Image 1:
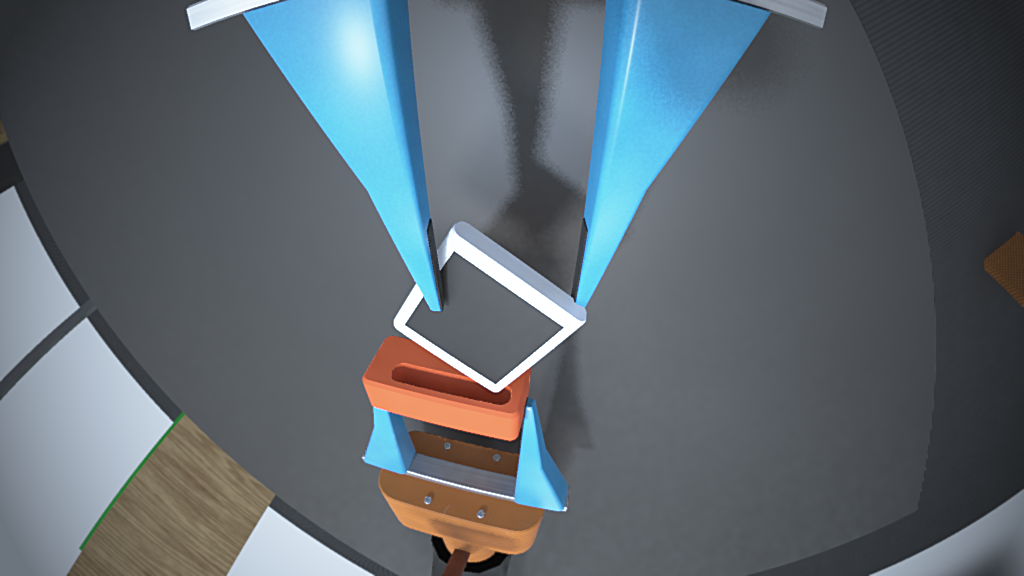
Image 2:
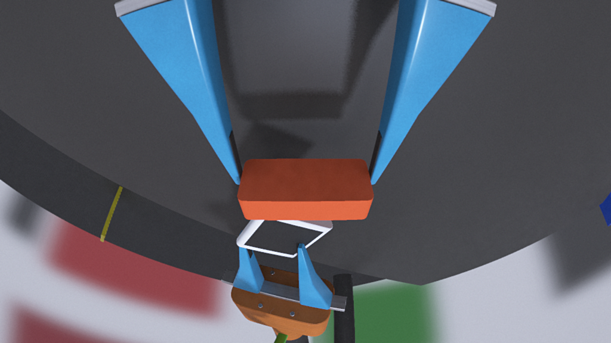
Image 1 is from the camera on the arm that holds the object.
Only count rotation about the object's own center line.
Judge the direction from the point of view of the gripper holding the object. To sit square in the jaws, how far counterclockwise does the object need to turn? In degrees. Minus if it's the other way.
+18.9
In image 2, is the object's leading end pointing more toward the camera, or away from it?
Toward
